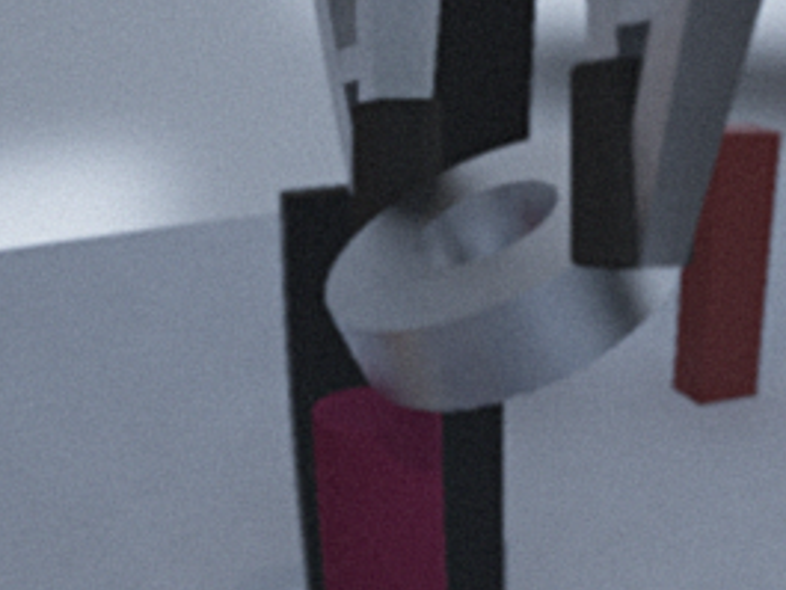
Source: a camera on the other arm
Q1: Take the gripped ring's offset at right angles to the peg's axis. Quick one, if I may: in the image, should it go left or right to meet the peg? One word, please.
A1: left
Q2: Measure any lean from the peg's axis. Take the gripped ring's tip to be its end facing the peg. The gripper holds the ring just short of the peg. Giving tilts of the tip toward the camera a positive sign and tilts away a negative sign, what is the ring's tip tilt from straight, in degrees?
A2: -13°
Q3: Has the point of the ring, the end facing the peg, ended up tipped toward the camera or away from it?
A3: Away from it
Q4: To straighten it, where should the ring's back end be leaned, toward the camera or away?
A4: It should be leaned away from the camera.
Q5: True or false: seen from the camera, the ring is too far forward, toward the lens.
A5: False
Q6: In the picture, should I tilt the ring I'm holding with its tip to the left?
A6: Yes
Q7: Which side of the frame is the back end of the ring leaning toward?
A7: Left
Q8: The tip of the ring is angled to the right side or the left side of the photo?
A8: It is angled to the right side.
